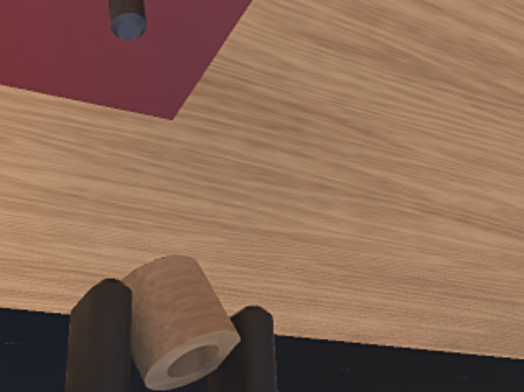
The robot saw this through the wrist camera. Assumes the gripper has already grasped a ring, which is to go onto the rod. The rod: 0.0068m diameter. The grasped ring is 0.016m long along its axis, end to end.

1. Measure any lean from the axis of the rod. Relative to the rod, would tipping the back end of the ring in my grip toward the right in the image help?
No

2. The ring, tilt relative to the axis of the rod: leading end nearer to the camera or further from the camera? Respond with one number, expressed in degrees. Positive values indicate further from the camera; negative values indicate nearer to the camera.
+4

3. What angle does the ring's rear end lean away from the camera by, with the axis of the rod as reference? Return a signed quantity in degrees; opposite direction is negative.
-4

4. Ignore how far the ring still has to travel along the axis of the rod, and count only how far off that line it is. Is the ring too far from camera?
Yes

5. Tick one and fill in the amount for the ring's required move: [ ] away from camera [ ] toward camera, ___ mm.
Toward camera, 15 mm

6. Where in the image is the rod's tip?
[129, 31]

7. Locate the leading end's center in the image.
[154, 286]

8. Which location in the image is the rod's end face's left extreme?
[117, 32]

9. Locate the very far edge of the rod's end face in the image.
[130, 40]

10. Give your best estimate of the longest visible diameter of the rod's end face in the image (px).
24

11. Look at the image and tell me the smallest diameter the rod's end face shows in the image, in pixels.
18

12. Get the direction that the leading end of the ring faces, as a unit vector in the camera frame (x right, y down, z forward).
[-0.42, -0.78, 0.47]

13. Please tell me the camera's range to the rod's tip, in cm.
14.2 cm

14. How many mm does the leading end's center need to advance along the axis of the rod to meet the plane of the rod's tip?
46 mm

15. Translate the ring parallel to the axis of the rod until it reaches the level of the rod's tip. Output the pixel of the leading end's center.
[133, 84]

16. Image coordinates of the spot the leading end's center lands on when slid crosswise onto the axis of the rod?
[151, 246]
